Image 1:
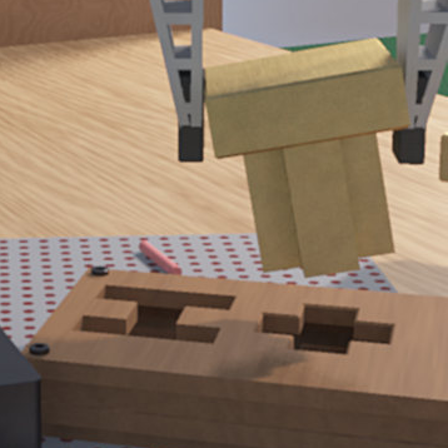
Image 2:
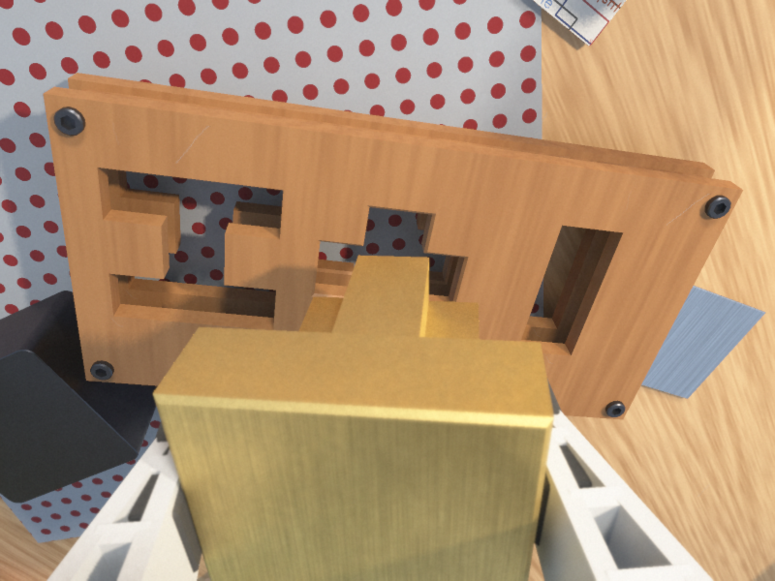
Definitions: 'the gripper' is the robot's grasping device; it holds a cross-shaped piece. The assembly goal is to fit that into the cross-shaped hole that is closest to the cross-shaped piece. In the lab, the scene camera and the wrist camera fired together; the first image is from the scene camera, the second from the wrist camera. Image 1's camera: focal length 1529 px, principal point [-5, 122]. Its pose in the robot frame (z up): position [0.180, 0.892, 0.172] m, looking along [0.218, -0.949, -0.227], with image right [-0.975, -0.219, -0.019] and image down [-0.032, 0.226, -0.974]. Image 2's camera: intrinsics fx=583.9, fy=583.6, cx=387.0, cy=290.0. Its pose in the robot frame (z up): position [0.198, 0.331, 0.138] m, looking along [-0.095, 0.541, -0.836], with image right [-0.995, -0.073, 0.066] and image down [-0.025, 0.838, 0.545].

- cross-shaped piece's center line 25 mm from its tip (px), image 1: [313, 180]
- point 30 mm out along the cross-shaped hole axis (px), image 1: [327, 238]
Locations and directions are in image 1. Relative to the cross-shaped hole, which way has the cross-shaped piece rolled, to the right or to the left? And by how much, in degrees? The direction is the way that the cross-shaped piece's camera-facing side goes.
11° right
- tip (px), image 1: [326, 255]
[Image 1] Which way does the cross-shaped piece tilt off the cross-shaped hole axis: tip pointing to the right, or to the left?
right
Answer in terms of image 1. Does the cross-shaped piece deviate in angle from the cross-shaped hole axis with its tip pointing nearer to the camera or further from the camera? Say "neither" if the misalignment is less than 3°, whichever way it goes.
neither
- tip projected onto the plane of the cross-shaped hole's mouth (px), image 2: [388, 277]
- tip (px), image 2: [395, 327]
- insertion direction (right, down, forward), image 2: [-0.07, -0.55, 0.84]
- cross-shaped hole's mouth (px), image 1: [324, 327]
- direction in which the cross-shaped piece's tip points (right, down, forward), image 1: [0.19, 0.97, 0.16]
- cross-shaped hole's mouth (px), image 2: [388, 277]
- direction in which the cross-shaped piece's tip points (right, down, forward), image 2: [0.12, -0.51, 0.85]
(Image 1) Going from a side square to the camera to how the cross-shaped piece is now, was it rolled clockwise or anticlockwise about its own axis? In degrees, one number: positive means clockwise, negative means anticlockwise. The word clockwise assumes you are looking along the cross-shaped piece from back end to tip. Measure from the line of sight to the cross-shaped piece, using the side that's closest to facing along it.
-2
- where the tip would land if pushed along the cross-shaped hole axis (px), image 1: [324, 328]
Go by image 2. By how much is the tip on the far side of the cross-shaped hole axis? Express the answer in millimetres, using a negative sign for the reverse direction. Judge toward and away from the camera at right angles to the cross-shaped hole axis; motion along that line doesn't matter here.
0.1
